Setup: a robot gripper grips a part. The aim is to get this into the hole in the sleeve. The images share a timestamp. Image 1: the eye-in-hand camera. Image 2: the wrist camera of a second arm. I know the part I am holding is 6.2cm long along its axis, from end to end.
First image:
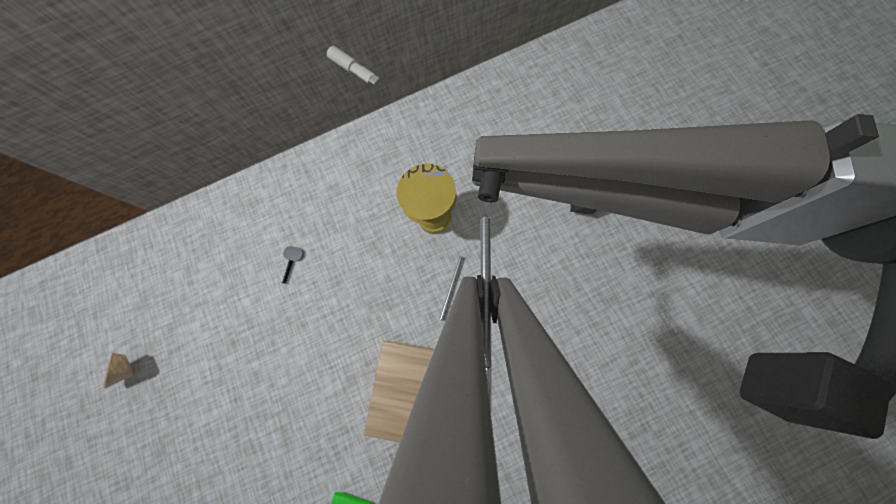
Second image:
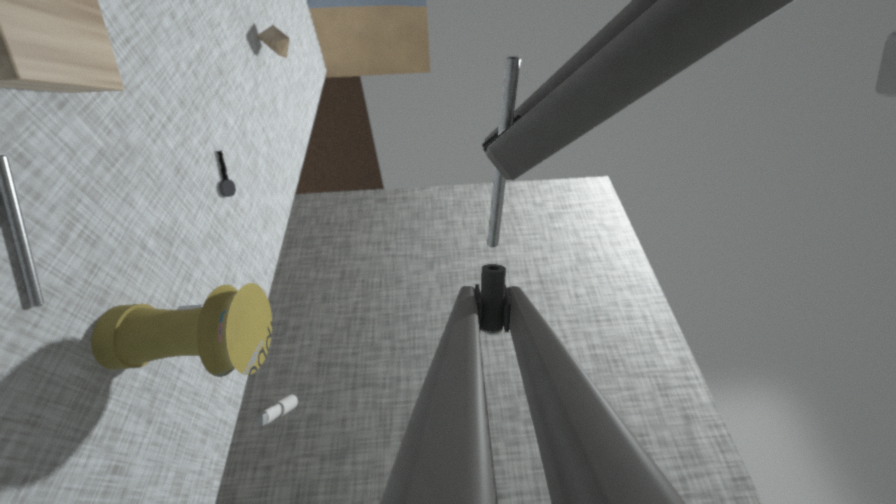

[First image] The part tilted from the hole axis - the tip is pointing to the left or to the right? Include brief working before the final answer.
Tip at [485, 217]
50 mm back along its center line: [486, 336]
If it were straight, that would be at [463, 334]
The difference has a component of 22.3 px to the right
At about 2.59 px/mm, that's 22.3 / 2.59 = 8.6 mm
Its rear end leans asin(8.6 / 50) = 10° that way, so its tip points to the left
Answer: Left

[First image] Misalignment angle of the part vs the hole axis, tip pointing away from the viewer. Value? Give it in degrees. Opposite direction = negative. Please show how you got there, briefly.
If it were straight, the part would be seen about 69° from end-on
It's seen about 66° from end-on
Its rear end leans 69 - 66 = 3° toward the viewer, so its tip points away from the viewer
Answer: 3
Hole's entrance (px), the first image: [487, 198]
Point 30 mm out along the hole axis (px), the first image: [475, 263]
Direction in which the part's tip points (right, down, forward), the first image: [0.03, -0.94, 0.34]
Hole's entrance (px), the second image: [493, 268]
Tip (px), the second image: [492, 245]
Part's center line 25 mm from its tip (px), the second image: [499, 179]
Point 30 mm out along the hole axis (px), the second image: [496, 187]
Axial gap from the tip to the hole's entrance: 8.8 mm
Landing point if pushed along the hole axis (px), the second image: [491, 268]
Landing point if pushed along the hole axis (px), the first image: [489, 199]

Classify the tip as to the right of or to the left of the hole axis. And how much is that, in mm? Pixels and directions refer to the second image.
0.7 mm left

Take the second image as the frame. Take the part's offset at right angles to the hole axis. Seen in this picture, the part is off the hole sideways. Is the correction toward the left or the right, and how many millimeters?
Toward the right, 0.7 mm
